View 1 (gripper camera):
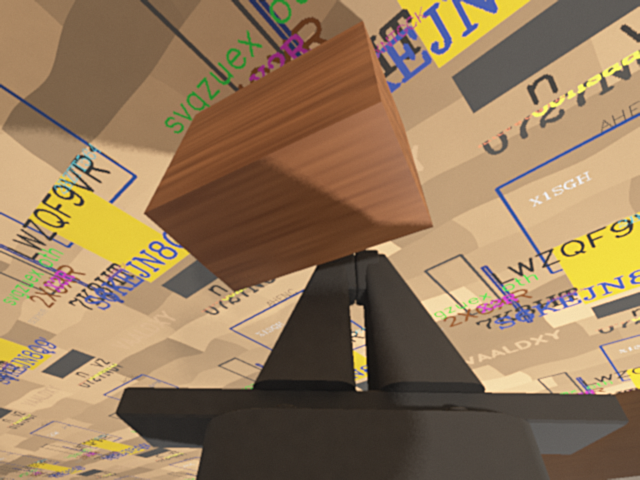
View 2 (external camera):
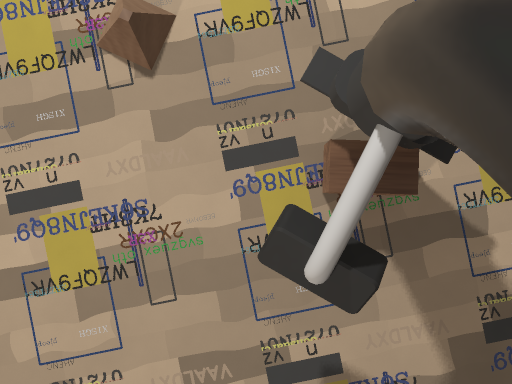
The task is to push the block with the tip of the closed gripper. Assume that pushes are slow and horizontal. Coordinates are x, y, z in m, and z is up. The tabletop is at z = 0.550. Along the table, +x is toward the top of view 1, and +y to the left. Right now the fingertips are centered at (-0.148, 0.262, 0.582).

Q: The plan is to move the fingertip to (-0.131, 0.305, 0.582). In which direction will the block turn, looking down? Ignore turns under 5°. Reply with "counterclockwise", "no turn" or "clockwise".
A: clockwise
